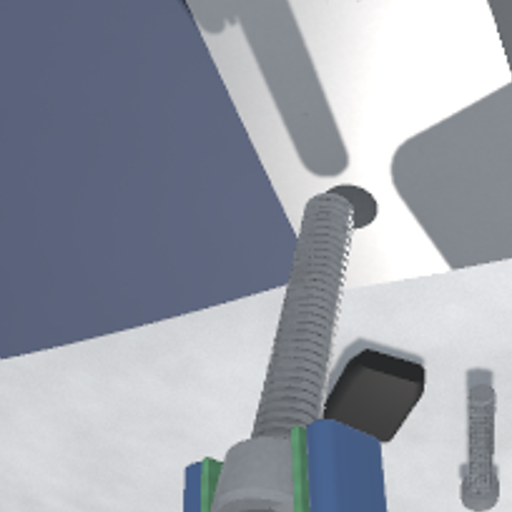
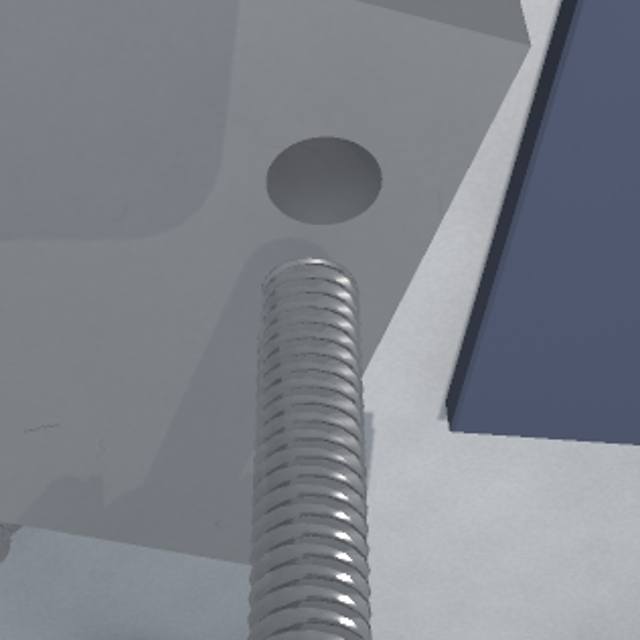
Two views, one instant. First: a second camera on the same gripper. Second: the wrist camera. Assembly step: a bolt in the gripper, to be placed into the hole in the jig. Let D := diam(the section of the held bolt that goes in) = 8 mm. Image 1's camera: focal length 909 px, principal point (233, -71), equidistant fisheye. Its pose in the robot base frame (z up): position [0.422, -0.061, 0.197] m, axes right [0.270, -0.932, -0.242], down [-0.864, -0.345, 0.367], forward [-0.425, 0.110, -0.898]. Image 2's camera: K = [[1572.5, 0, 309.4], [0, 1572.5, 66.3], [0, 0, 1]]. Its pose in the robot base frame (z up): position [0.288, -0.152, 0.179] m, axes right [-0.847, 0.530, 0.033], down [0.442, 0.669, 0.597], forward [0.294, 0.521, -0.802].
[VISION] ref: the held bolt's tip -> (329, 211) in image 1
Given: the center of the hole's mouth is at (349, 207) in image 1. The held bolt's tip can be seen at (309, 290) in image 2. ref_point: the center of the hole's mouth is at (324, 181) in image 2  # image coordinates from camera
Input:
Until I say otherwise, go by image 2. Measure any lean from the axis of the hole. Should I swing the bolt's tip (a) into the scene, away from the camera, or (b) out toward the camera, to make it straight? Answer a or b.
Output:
b
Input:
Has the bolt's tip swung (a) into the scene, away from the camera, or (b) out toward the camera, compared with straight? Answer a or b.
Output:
a
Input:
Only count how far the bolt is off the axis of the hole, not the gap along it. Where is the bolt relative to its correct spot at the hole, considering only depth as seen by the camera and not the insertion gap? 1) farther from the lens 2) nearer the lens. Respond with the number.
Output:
1
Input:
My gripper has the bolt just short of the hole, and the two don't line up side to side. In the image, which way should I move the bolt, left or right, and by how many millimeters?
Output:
Right, 1.6 mm
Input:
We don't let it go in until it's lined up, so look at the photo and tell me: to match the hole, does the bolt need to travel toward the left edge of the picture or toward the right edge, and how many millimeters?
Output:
Toward the right edge, 1.6 mm
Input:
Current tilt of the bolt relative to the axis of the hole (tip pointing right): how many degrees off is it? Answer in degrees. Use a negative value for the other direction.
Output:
1.9
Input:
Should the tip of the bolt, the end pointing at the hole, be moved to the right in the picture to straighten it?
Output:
No
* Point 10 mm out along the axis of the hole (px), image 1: (339, 247)
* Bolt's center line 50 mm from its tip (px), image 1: (275, 480)
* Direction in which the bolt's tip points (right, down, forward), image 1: [0.20, -0.37, 0.91]
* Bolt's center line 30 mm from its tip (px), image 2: (309, 616)
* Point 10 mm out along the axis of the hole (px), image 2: (329, 268)
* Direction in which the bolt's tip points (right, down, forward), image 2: [0.00, -0.58, 0.82]
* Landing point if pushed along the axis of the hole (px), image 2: (306, 228)
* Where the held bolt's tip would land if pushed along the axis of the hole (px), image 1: (336, 183)
